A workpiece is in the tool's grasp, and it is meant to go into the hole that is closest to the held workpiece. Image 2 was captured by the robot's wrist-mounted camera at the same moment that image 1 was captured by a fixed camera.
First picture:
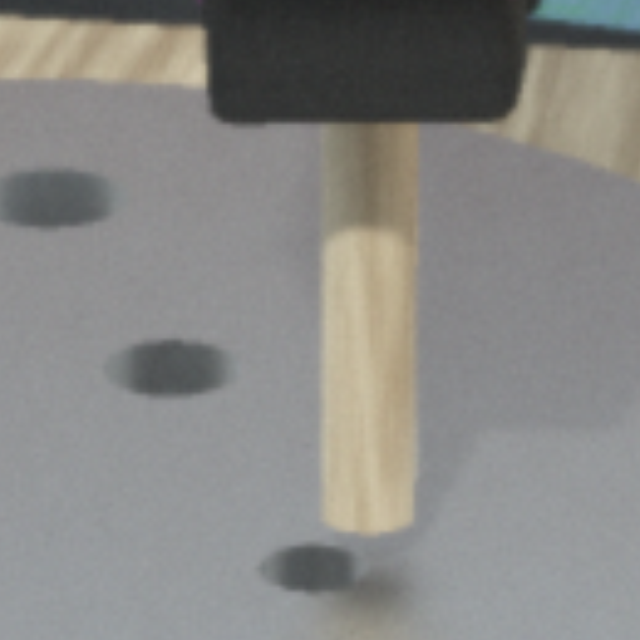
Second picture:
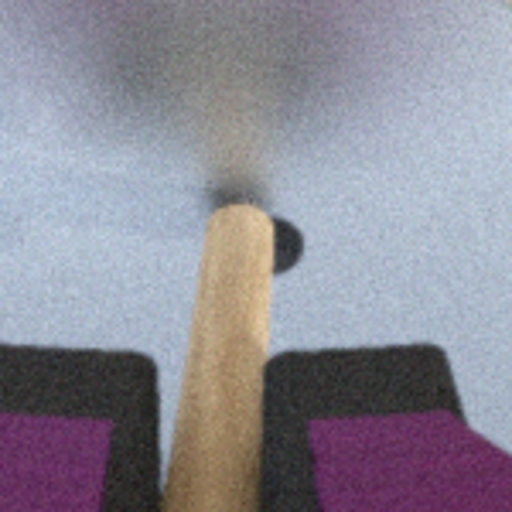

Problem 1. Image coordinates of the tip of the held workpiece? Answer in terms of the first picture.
[367, 515]
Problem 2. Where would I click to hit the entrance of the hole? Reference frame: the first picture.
[312, 568]
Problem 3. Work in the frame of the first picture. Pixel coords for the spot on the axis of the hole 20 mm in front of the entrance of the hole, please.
[312, 265]
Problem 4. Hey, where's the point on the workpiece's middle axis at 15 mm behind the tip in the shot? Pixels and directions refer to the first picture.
[369, 283]
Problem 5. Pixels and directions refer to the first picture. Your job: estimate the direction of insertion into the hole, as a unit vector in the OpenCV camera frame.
[-0.01, 0.90, 0.44]
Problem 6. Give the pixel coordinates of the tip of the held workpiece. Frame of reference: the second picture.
[239, 232]
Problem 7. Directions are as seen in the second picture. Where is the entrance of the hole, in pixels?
[267, 246]
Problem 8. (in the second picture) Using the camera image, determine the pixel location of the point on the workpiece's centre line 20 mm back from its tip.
[225, 368]
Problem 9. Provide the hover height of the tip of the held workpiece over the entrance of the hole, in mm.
3
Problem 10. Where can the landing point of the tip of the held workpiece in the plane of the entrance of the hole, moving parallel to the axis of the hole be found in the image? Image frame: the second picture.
[239, 217]
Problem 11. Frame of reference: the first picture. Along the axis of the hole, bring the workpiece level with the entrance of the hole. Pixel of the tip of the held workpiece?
[367, 553]
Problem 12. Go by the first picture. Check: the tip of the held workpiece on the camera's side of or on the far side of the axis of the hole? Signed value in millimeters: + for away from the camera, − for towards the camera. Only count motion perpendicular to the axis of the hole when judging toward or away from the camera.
2
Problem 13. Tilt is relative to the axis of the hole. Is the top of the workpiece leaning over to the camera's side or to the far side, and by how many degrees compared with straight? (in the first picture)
To the far side, 3.7 degrees.
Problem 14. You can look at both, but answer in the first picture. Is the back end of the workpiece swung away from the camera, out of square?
Yes
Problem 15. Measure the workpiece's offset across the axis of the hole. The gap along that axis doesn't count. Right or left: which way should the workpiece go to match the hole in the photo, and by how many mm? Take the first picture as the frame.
Left, 3 mm
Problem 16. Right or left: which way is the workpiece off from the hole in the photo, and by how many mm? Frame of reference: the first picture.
Right, 3 mm
